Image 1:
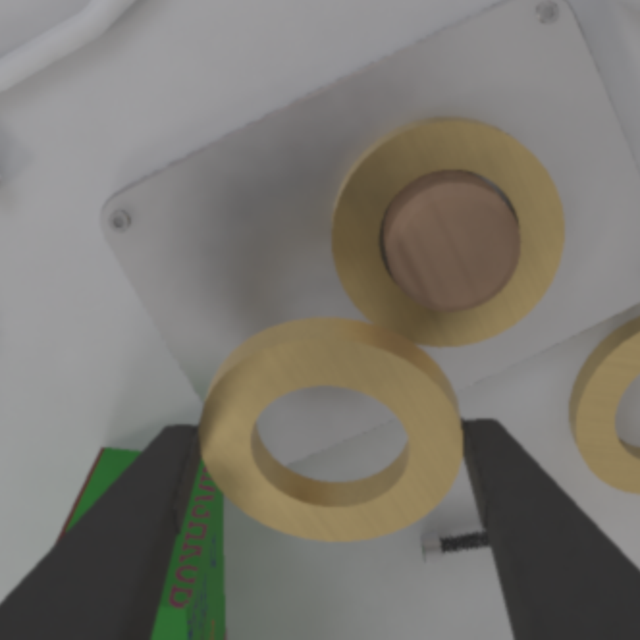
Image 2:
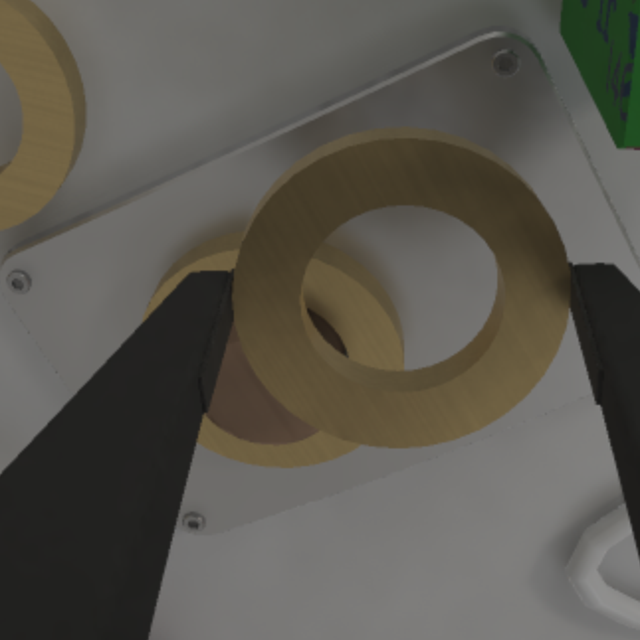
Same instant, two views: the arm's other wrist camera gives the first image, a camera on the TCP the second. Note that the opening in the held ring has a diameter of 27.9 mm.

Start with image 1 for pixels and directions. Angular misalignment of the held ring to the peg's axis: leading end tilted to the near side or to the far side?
near side
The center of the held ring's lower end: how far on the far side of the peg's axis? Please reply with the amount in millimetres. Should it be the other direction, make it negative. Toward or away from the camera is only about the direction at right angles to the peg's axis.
24.7
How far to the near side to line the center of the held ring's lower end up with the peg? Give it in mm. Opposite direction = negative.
24.7
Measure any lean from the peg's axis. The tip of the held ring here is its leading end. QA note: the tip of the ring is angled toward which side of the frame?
Right
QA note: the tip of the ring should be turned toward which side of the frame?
Left
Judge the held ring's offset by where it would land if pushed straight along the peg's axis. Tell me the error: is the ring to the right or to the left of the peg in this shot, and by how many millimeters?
To the left, 27.4 millimeters
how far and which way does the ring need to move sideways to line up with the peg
27.4 mm right
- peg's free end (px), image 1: (456, 252)
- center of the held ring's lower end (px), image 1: (332, 425)
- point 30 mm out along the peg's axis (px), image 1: (482, 312)
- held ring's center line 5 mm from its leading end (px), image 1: (330, 442)
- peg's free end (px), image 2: (263, 392)
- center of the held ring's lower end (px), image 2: (400, 283)
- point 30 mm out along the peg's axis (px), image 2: (239, 508)
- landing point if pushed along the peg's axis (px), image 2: (400, 242)
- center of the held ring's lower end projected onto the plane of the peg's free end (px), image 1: (332, 392)
